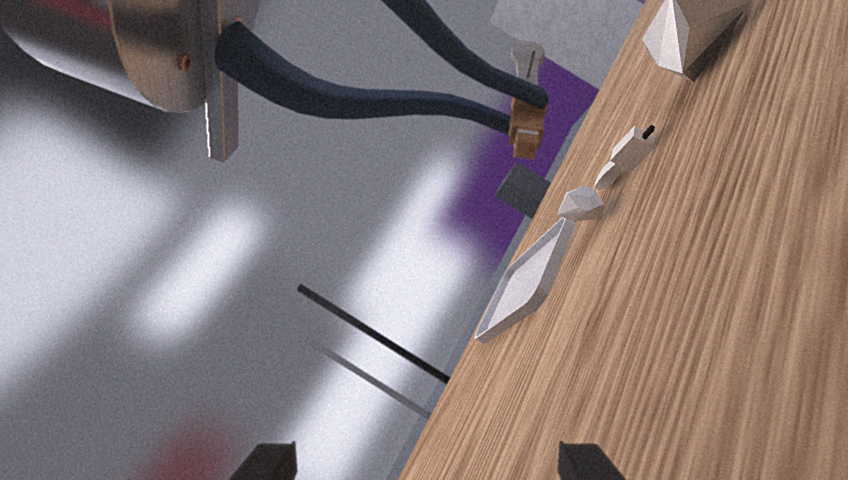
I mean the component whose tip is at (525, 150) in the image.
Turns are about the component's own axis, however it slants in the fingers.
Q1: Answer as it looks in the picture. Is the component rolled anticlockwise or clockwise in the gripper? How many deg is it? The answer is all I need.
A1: anticlockwise, 15°

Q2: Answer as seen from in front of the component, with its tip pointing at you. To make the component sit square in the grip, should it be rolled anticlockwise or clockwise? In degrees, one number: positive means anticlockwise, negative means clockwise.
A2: -15

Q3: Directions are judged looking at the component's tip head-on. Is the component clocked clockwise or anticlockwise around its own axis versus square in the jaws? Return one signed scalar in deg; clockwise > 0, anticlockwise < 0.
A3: -15
